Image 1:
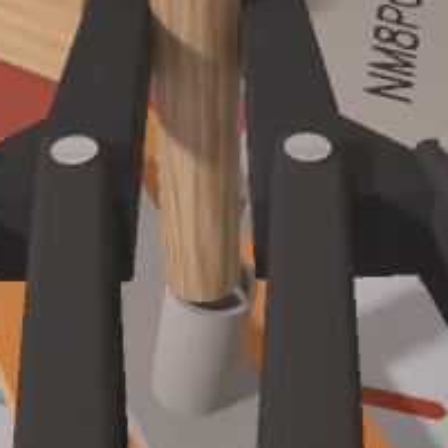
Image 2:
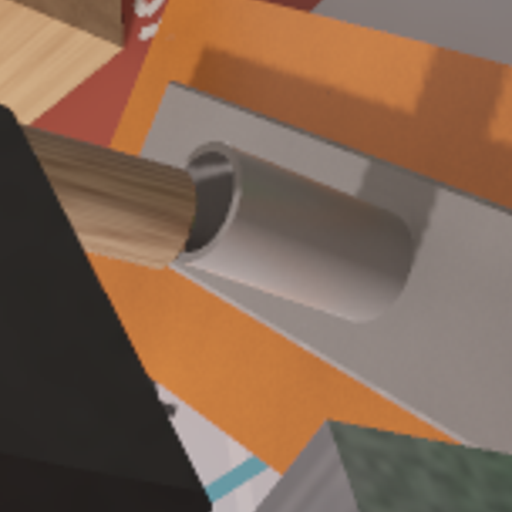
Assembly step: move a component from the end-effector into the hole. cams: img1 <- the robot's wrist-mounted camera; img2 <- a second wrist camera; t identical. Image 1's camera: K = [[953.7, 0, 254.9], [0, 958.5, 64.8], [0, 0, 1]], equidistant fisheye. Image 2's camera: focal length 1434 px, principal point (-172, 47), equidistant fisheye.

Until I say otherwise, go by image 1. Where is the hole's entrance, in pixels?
(213, 281)

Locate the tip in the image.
(202, 278)

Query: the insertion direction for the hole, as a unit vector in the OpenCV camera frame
[-0.17, 0.80, 0.58]

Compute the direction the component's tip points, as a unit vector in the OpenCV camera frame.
[-0.01, 0.86, 0.52]

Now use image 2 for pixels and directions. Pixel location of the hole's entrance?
(199, 201)

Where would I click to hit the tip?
(174, 220)

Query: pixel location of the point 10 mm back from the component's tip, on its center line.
(99, 200)

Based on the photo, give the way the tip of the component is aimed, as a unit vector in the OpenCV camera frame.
[0.95, 0.27, 0.18]

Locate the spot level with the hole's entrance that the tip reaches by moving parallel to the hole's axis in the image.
(195, 227)

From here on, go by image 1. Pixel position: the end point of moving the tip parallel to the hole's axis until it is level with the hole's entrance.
(200, 291)

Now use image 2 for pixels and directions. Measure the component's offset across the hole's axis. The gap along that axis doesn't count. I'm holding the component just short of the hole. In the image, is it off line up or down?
down

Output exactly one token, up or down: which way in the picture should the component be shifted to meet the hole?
up

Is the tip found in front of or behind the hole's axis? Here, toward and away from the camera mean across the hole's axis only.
in front

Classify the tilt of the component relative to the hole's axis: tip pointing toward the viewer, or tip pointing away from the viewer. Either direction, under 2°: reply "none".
toward

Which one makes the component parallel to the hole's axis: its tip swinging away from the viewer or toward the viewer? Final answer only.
away

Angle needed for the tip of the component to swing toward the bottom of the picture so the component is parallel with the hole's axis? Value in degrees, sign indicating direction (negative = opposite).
5

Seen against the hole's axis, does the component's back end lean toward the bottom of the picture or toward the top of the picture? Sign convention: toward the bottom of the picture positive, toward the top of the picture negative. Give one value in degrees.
5
